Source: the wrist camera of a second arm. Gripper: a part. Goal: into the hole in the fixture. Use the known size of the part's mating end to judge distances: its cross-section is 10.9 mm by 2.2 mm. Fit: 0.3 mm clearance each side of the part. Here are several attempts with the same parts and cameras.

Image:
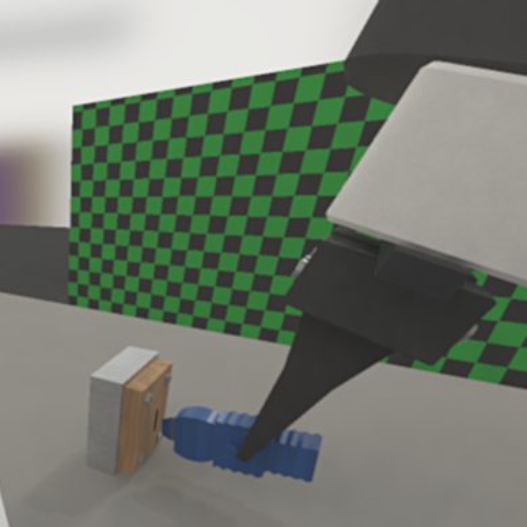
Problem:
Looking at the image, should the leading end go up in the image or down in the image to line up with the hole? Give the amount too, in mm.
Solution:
Up, 2.1 mm
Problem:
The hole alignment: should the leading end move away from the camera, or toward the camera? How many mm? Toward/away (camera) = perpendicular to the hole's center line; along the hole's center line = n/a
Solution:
Away, 2.7 mm
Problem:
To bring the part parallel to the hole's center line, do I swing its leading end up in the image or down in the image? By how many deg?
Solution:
Up, 5°
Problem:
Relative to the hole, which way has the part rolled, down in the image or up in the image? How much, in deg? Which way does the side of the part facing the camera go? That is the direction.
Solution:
Down, 1°
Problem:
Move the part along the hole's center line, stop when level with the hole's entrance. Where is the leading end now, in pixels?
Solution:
(152, 424)

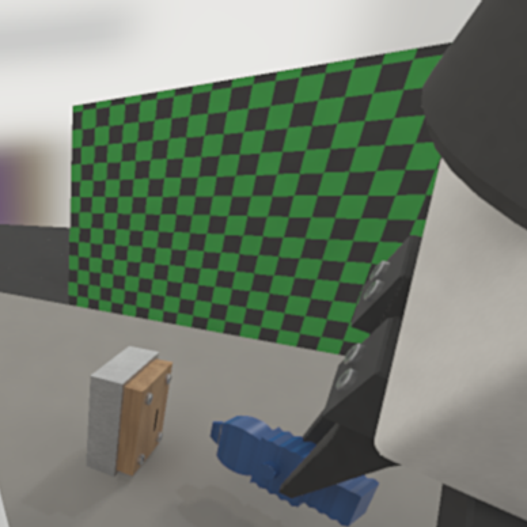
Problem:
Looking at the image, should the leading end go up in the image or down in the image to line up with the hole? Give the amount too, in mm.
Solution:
Down, 2.7 mm
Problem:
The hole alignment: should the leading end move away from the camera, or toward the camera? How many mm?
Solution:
Toward, 2.1 mm
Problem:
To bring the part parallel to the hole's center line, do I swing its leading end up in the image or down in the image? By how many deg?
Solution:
Down, 11°
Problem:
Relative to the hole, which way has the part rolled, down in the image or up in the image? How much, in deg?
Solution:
Down, 3°
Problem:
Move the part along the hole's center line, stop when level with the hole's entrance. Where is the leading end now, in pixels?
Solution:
(159, 414)

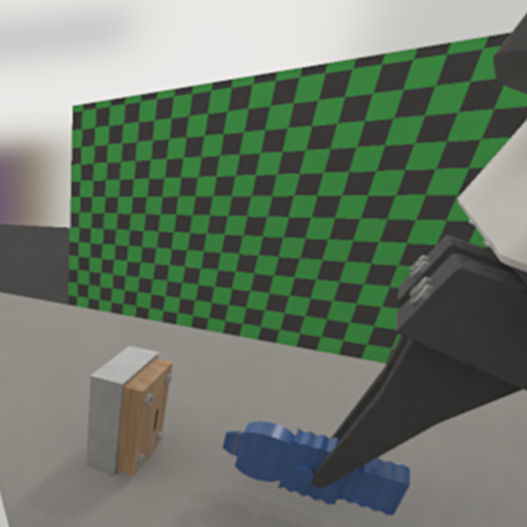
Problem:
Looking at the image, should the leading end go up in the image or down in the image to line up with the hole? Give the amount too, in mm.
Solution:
0.0 mm
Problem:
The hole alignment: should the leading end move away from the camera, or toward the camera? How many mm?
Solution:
0.0 mm
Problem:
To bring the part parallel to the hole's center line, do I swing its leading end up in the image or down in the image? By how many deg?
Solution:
0°
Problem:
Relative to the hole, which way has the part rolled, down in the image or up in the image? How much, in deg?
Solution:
0°
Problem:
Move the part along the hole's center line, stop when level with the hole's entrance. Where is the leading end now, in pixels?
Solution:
(156, 419)

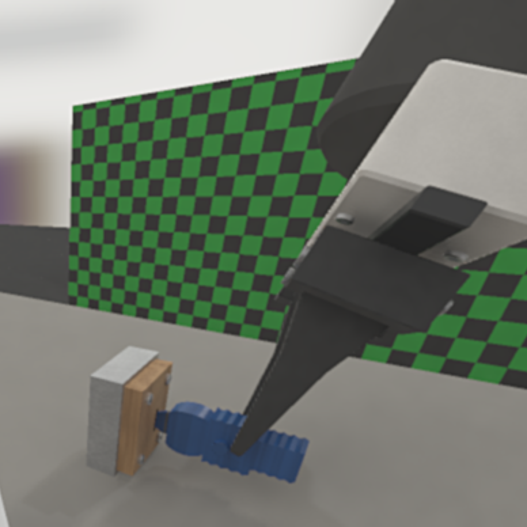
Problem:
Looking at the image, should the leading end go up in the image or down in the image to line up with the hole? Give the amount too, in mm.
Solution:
Down, 0.2 mm
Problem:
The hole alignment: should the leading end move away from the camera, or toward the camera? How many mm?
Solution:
0.0 mm
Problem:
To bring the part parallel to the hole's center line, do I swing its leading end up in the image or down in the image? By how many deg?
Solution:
0°
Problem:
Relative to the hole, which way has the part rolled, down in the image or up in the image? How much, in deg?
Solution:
0°
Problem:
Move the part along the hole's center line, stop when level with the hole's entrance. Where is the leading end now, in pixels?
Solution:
(156, 419)

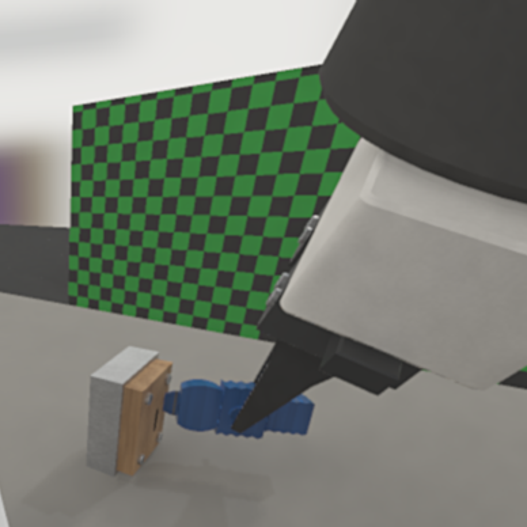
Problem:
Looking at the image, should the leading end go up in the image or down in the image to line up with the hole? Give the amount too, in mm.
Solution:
Down, 8.1 mm
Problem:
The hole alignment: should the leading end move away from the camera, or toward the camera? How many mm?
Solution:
Toward, 0.5 mm
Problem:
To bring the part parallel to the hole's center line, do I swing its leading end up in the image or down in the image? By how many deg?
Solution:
Up, 11°
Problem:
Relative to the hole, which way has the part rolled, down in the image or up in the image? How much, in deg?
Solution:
Up, 10°
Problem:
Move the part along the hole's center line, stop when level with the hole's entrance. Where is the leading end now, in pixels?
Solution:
(162, 401)

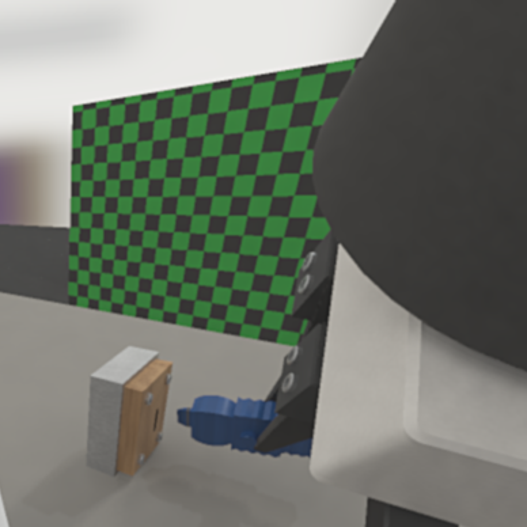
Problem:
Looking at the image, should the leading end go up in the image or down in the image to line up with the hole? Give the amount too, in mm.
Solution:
Down, 4.1 mm
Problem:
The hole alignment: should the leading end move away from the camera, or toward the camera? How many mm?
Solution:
Toward, 3.5 mm
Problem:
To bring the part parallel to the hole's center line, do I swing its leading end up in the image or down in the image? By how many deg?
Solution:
Up, 8°
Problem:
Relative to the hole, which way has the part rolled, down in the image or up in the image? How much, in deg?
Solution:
Down, 18°
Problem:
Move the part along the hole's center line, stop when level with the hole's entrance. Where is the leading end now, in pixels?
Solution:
(161, 411)

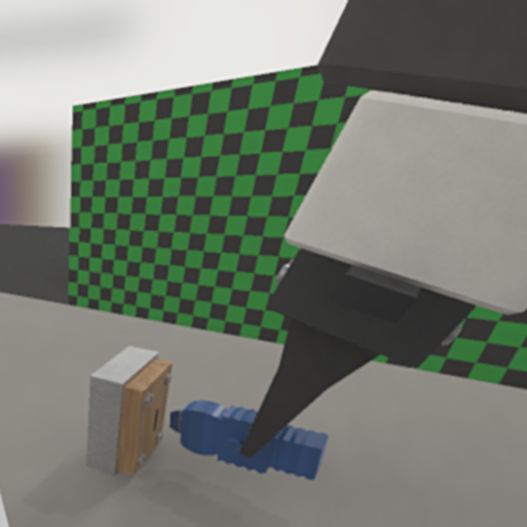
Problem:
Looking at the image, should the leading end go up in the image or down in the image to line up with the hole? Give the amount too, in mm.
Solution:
Down, 1.8 mm
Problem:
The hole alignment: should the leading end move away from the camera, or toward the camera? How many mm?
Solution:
Toward, 1.9 mm
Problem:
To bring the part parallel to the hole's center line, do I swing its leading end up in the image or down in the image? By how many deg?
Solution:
Up, 2°
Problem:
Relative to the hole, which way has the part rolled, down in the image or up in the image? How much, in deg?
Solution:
Down, 2°
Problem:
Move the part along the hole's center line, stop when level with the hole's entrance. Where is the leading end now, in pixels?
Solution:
(158, 416)

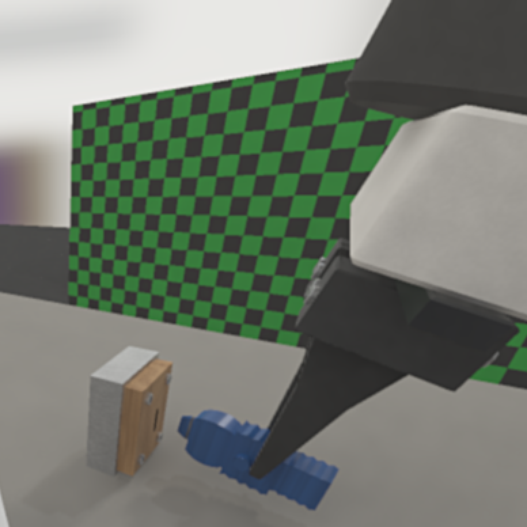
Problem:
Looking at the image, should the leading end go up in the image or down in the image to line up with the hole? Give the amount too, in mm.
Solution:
Down, 1.2 mm
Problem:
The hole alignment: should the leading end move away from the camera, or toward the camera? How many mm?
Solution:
Away, 0.7 mm
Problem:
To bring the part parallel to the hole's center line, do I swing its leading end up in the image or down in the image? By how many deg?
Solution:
Down, 9°
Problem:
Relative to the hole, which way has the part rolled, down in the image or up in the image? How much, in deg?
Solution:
0°
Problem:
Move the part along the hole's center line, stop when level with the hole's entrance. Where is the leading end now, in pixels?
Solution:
(156, 416)
